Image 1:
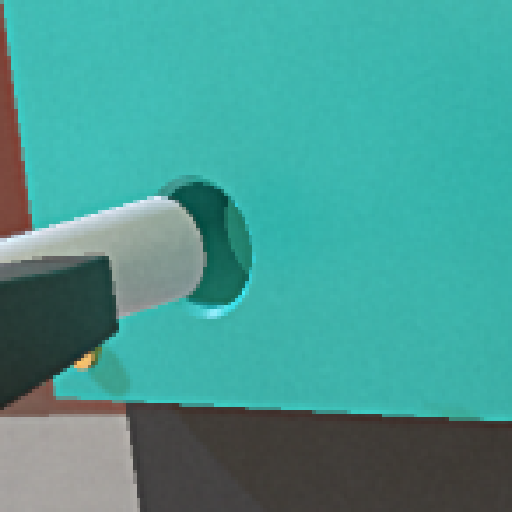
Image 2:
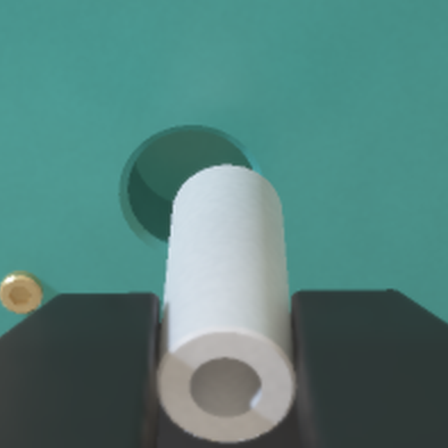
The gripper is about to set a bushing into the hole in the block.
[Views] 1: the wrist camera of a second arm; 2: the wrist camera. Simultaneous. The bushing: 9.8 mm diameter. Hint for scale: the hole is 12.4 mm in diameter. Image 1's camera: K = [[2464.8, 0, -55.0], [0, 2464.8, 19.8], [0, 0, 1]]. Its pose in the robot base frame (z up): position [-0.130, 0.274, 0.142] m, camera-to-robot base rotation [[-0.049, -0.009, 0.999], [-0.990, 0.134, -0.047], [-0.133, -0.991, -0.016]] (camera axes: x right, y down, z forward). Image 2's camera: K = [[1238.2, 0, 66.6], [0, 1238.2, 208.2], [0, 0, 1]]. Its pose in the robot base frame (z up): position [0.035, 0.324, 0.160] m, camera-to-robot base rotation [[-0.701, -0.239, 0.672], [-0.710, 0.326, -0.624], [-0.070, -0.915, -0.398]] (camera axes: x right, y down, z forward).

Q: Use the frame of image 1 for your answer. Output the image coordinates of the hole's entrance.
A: x=198, y=246
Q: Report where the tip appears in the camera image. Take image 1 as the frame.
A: x=165, y=247
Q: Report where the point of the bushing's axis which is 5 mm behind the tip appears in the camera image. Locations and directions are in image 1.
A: x=129, y=259
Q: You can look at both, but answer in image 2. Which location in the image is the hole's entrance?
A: x=191, y=193
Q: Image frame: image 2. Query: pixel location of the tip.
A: x=227, y=214
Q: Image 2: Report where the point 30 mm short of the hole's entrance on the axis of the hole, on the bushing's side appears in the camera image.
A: x=185, y=352
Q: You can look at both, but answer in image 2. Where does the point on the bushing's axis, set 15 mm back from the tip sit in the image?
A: x=226, y=299
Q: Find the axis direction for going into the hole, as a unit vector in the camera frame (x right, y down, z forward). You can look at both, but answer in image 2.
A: [0.11, -0.40, 0.91]
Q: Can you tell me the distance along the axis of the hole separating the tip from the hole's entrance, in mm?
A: 8.0
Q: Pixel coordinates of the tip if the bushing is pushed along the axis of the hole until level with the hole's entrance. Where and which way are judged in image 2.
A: x=226, y=180
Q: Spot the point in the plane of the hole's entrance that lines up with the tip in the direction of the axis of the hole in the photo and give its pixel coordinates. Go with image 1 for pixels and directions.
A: x=221, y=233
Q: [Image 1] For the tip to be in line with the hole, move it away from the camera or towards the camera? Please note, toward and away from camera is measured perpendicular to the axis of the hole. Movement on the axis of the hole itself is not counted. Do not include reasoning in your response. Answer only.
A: Away
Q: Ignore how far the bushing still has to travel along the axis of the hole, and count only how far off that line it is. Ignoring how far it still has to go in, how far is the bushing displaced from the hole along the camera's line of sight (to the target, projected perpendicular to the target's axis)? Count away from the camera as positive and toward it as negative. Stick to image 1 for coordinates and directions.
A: -3.5 mm
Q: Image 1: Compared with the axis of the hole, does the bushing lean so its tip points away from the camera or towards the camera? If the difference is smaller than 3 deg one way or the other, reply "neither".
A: neither
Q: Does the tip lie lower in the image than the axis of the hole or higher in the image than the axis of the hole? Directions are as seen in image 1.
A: Higher
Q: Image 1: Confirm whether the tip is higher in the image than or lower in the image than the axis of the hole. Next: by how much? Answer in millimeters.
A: 0.7 mm higher
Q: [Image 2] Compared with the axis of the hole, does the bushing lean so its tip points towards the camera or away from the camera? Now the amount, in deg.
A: 2 deg towards
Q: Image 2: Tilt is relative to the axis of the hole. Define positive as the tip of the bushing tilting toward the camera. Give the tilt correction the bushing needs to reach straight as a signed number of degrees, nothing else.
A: -2
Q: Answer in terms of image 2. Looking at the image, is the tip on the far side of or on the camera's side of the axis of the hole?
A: Camera's side
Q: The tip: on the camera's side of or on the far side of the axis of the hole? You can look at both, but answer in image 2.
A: Camera's side
